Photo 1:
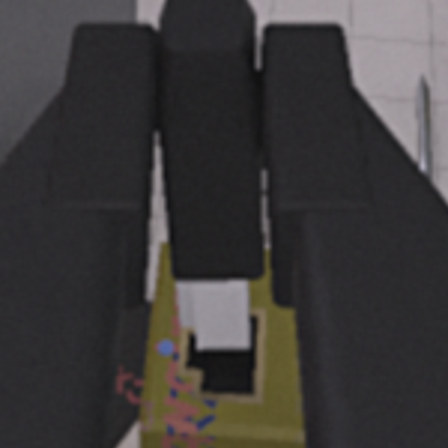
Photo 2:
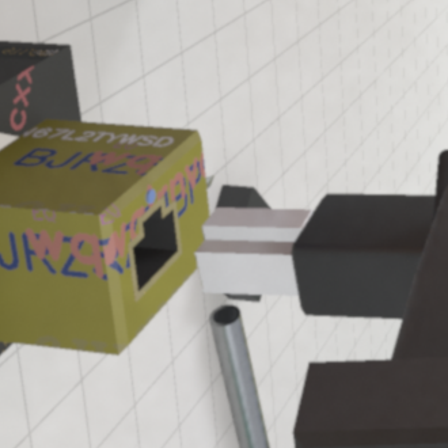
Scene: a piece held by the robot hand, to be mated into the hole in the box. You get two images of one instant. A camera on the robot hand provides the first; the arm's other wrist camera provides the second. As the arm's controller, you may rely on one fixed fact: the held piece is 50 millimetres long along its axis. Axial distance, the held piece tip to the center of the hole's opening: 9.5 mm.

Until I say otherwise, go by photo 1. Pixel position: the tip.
(223, 310)
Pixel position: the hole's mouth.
(229, 353)
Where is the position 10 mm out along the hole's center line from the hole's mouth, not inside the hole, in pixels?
(231, 306)
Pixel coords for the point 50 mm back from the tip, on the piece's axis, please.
(204, 16)
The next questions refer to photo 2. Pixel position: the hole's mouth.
(155, 249)
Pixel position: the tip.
(214, 249)
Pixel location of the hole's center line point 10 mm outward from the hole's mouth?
(219, 255)
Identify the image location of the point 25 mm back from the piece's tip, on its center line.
(381, 254)
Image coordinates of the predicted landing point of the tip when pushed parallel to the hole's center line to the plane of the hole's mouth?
(154, 244)
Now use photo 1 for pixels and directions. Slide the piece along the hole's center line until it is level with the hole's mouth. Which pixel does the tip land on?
(222, 354)
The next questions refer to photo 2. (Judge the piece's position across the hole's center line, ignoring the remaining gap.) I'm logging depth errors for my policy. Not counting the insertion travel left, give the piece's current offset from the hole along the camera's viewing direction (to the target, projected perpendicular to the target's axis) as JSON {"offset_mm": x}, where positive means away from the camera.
{"offset_mm": -0.8}
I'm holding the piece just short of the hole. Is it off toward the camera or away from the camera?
It's off toward the camera.
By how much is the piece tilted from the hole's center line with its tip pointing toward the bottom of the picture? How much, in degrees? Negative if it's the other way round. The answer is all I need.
+3.5
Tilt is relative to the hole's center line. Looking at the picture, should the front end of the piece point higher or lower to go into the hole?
higher
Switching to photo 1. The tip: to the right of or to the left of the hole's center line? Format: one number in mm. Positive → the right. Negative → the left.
-1.0
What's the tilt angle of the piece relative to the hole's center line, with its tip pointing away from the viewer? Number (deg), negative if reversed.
-1.4
